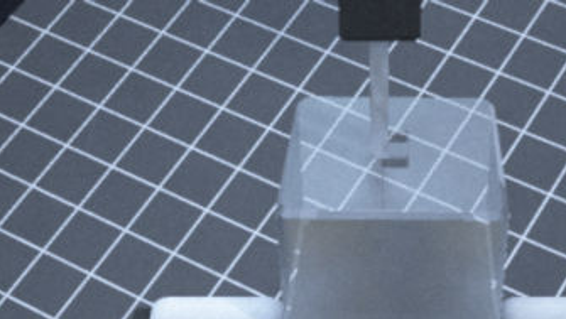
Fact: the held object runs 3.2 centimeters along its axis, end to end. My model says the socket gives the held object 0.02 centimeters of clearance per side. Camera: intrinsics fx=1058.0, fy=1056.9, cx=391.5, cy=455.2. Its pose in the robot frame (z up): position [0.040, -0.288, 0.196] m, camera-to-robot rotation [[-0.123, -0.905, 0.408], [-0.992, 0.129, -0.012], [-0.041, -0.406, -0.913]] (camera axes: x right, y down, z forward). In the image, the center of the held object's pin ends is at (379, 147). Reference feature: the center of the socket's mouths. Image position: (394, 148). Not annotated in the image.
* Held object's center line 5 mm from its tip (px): (378, 62)
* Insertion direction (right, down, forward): [0.00, 0.76, 0.65]
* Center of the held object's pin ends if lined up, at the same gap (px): (394, 141)
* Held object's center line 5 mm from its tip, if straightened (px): (378, 66)
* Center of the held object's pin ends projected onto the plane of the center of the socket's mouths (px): (379, 154)
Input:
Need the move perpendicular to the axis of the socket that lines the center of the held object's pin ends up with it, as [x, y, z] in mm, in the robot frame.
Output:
[0.7, -1.0, -0.4]
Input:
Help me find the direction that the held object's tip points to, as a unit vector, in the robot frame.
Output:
[-0.55, 0.11, -0.83]
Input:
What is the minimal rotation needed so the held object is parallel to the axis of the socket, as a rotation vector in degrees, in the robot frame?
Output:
[-1, -9, 0]
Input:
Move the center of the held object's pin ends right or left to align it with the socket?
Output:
Right
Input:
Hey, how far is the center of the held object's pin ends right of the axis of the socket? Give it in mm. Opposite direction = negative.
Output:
-1
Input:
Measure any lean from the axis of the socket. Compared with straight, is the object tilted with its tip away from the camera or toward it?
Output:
It's tilted with its tip toward the camera.
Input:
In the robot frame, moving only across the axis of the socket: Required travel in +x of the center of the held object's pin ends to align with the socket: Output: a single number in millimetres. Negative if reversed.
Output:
1
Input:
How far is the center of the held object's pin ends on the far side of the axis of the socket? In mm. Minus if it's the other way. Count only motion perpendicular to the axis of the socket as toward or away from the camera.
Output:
-1
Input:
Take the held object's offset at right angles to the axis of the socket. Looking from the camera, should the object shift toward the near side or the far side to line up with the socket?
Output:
Far side
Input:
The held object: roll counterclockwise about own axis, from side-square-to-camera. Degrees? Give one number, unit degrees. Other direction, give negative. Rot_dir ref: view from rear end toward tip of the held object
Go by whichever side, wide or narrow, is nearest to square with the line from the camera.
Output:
1
